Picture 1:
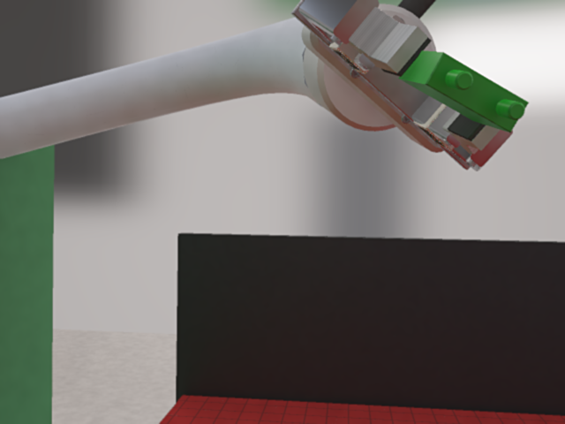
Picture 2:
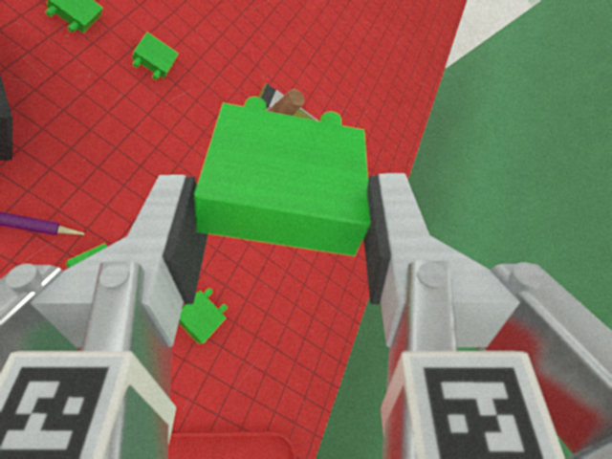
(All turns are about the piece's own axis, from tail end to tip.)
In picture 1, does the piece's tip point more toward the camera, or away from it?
Toward
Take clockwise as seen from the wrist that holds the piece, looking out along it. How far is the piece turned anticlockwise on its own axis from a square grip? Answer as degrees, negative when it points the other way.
-11.8
